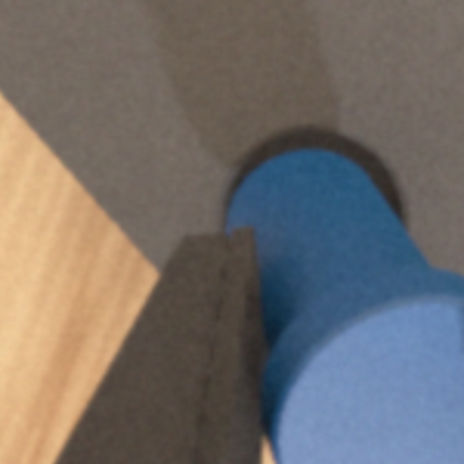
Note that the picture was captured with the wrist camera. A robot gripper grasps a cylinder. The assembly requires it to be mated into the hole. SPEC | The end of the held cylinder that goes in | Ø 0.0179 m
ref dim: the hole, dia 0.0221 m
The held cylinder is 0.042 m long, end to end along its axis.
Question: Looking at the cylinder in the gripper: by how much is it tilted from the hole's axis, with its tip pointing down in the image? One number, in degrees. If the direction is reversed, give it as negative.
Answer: -16

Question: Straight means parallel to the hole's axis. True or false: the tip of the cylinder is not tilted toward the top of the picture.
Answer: False

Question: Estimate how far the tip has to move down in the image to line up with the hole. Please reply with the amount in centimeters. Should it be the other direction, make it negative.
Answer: 0.1

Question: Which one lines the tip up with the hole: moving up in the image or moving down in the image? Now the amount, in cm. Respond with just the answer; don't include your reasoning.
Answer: 0.1 cm down

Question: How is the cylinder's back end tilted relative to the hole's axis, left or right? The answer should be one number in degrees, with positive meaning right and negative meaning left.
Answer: 15

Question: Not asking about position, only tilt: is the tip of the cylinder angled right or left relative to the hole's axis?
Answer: left

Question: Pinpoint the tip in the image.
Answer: [304, 223]

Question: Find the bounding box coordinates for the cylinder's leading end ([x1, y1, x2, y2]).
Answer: [226, 150, 380, 294]

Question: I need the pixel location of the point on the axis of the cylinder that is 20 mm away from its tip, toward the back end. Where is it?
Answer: [348, 304]

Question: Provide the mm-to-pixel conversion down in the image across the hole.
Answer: 8.2

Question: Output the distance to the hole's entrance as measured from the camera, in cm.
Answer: 15.2 cm

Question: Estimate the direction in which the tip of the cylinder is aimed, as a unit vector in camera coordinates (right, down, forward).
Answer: [-0.26, -0.42, 0.87]

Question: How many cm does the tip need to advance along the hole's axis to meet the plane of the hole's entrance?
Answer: Unclear from nearly end-on: roughly 0.1 to 1.7 cm. A side view would help.

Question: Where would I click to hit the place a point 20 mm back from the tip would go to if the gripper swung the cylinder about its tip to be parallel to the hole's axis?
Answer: [295, 253]

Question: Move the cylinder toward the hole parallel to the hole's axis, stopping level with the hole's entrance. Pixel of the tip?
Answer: [308, 211]

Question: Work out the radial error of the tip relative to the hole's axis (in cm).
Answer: 0.1
